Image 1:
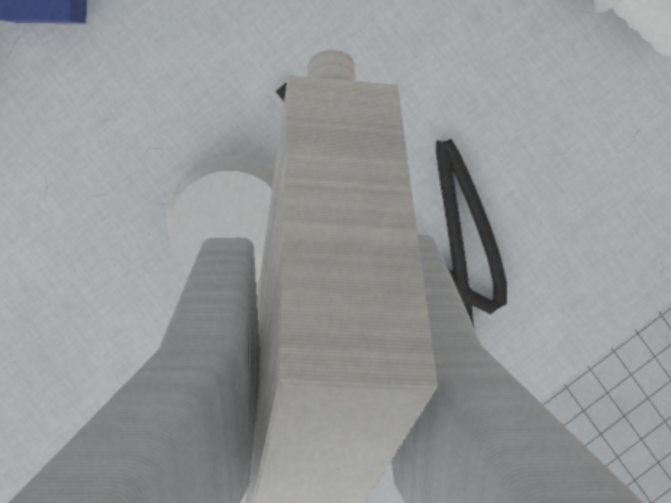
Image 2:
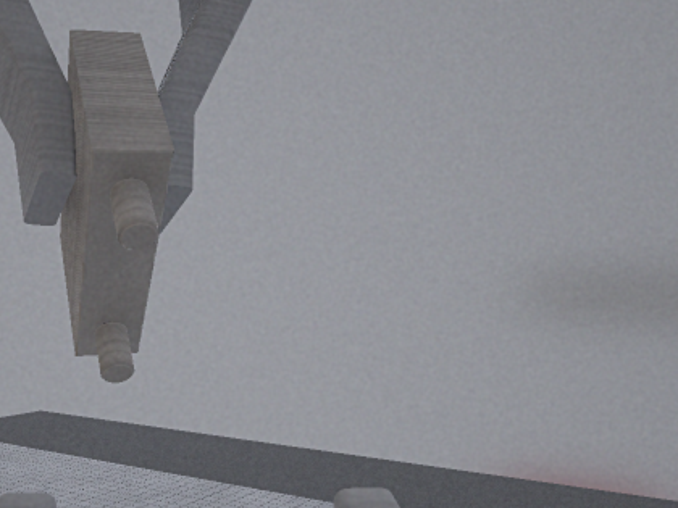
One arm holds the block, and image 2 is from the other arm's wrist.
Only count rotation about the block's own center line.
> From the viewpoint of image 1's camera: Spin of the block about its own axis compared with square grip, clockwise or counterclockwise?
clockwise
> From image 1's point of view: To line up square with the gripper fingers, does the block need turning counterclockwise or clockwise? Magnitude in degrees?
counterclockwise, 8°
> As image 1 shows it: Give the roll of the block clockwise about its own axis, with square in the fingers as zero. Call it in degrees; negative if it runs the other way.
8
